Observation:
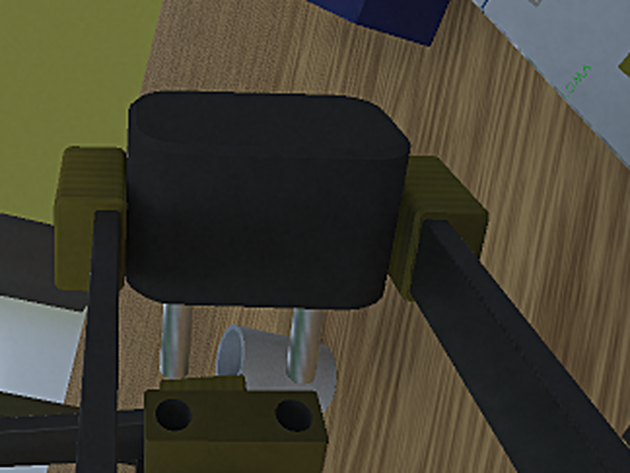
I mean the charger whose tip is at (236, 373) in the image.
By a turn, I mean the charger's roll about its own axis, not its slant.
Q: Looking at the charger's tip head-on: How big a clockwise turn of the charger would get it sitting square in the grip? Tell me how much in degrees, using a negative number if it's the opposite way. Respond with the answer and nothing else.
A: 0
